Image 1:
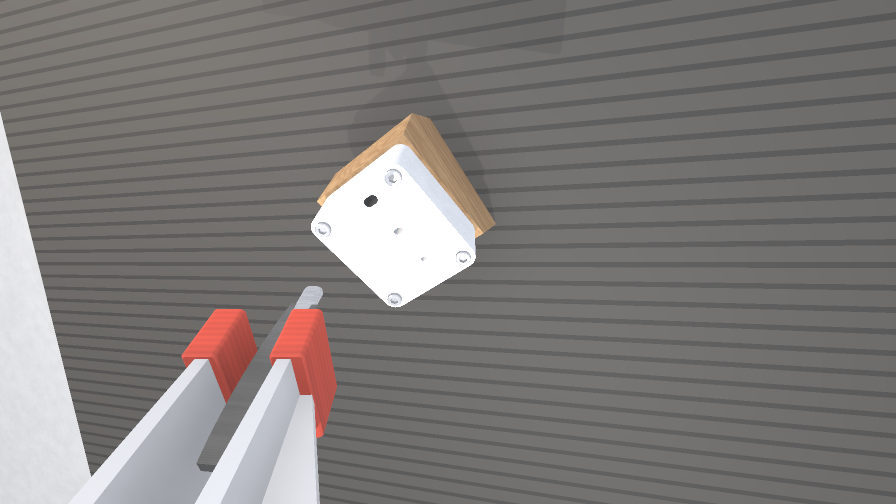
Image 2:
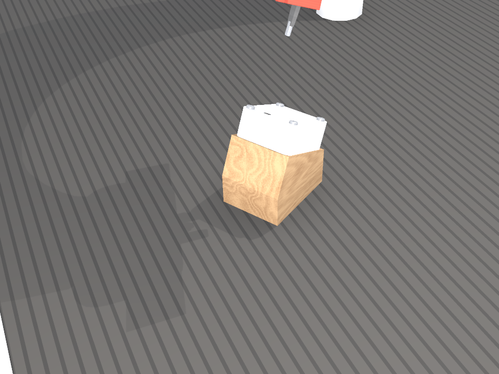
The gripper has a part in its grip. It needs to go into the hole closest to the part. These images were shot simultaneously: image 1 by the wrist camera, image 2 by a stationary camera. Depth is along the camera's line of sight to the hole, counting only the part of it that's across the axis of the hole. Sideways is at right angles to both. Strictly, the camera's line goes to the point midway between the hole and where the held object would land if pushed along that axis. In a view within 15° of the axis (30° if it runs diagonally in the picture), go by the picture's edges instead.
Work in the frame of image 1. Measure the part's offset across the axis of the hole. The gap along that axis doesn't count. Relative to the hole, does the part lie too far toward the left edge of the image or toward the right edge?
It lies too far toward the left edge.
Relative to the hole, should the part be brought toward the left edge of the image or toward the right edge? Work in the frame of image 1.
It should be brought toward the right edge.
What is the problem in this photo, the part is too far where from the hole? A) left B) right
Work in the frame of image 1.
A
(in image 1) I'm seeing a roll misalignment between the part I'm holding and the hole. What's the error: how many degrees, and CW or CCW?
37.2° CW
